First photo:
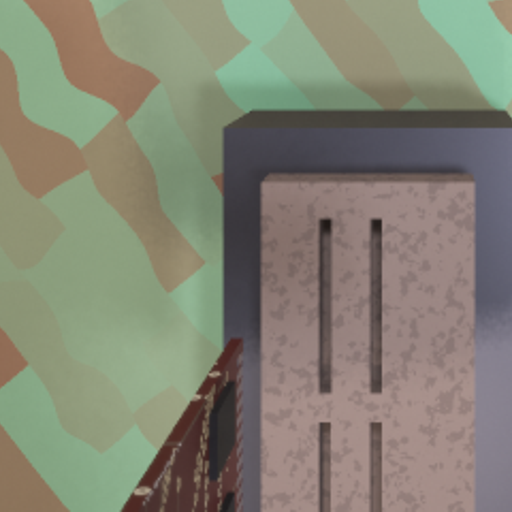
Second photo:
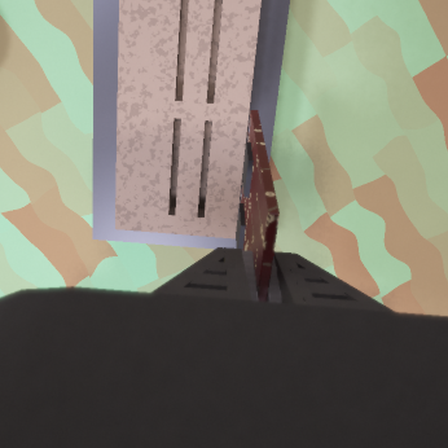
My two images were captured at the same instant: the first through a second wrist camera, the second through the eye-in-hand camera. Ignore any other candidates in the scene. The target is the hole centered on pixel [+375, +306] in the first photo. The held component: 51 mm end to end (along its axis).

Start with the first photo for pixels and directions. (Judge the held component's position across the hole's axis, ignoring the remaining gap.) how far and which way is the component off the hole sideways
13.8 mm left
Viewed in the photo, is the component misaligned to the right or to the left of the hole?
Left
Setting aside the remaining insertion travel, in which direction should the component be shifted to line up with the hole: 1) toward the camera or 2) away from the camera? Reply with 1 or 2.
1
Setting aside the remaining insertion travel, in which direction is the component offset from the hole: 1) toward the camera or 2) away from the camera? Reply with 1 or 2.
2
